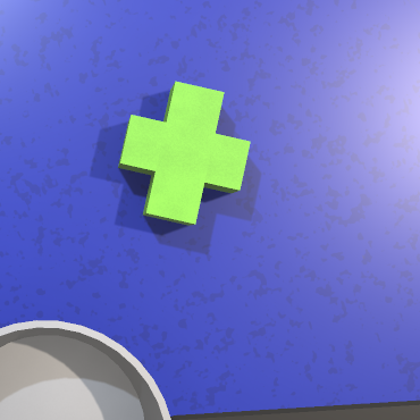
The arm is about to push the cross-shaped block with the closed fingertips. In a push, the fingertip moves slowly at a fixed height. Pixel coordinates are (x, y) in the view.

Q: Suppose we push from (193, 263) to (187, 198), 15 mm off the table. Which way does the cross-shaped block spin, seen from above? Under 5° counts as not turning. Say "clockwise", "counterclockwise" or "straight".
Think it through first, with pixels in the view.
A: In the view, it goes mostly up.
The center of mass is at (182, 154).
The push's line passes through the center of mass.
Pushing up, through the center of mass, slides it with almost no turn.
Answer: straight
